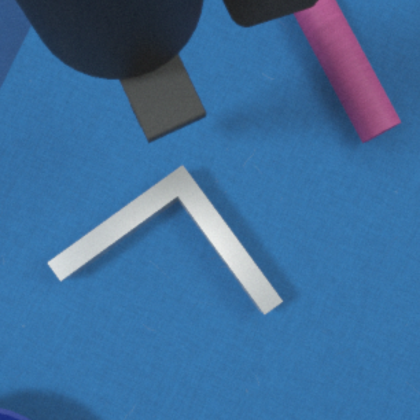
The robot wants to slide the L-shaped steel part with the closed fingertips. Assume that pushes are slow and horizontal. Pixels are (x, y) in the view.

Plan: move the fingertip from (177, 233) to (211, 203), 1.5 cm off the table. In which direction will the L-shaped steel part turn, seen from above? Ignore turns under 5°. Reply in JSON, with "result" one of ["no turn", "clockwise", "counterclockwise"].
{"result": "no turn"}
